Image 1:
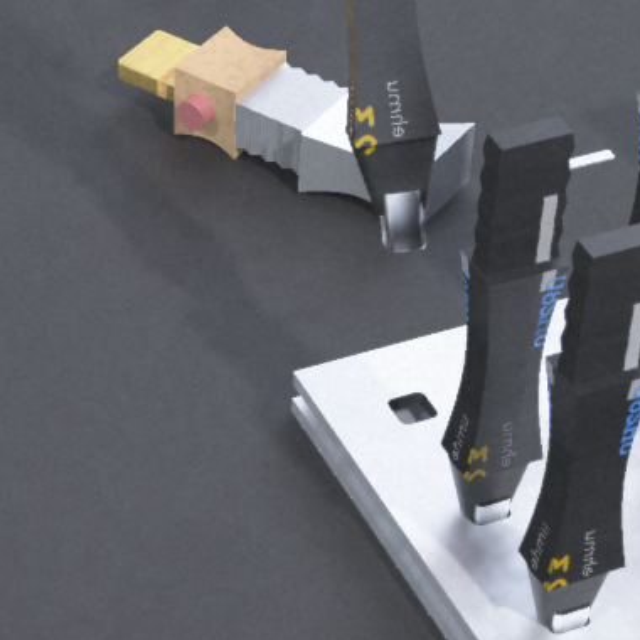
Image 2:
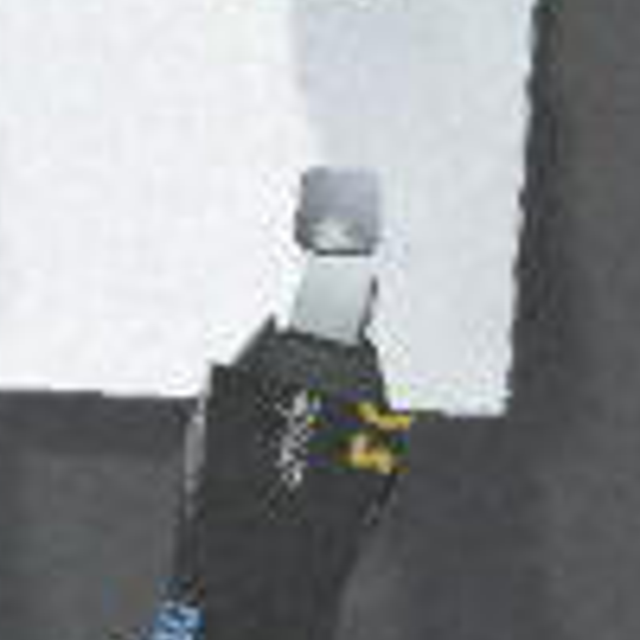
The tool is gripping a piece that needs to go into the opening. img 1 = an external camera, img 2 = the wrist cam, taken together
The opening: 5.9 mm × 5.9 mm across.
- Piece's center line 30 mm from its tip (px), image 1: (381, 21)

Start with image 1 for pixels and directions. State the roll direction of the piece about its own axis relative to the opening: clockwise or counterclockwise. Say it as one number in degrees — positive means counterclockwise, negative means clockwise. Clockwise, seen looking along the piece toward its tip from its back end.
-15.1

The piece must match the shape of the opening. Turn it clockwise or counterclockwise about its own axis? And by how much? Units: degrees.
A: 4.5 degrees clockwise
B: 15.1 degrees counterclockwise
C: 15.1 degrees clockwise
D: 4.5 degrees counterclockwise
B

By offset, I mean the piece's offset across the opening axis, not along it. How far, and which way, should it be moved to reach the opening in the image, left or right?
3 mm right

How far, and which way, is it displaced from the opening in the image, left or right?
3 mm left

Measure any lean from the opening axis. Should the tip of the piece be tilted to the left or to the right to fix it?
The tip should be tilted to the left.

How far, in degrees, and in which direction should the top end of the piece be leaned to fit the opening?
10.2° to the right

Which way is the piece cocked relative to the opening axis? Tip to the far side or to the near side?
Near side
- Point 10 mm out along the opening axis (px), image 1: (417, 353)
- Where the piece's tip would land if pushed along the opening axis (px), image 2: (377, 232)
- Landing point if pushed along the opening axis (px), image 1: (391, 407)
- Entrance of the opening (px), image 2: (338, 212)
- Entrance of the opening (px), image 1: (412, 408)
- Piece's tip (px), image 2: (329, 300)
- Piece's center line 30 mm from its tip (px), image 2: (251, 611)
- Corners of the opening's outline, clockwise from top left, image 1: (384, 400), (422, 390), (440, 416), (403, 426)
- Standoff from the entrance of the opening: 29 mm
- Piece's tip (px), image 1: (404, 245)

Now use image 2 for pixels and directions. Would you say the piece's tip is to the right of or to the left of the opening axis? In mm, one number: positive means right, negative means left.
3
